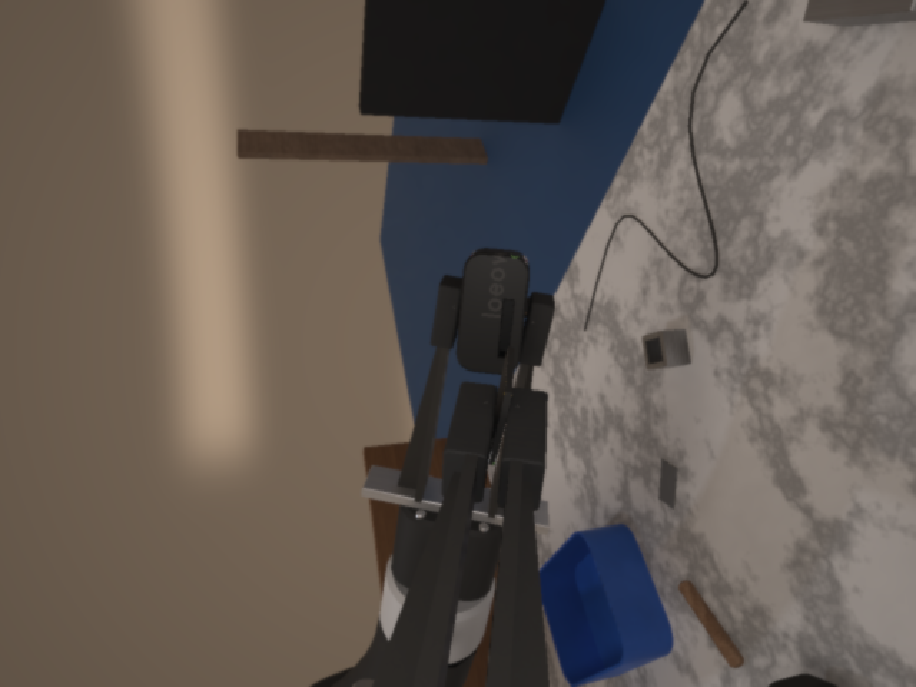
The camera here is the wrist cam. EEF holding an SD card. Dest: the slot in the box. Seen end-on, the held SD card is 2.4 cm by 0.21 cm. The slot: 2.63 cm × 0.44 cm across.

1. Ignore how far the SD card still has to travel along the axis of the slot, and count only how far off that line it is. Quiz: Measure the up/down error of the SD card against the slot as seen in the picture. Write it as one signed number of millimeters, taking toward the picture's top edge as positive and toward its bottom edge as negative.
-1.7 mm
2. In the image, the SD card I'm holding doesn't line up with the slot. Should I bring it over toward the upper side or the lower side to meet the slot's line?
upper
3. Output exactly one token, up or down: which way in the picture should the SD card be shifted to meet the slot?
up
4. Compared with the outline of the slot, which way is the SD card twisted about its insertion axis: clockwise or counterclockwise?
It's twisted clockwise.
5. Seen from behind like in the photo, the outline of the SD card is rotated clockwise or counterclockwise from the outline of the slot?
clockwise
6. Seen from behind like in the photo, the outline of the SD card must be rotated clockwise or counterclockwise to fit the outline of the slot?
counterclockwise
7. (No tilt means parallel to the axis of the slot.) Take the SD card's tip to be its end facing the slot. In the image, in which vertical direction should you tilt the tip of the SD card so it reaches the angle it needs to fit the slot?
Down
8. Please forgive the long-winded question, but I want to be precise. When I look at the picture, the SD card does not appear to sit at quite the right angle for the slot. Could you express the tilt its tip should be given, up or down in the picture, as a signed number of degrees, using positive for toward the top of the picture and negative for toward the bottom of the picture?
-9°
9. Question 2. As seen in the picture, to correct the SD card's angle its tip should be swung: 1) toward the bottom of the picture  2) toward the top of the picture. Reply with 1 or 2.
1
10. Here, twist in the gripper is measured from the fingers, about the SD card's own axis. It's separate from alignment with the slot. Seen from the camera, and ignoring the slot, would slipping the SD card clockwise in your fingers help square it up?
No
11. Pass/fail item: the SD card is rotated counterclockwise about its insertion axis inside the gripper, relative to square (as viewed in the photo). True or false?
False
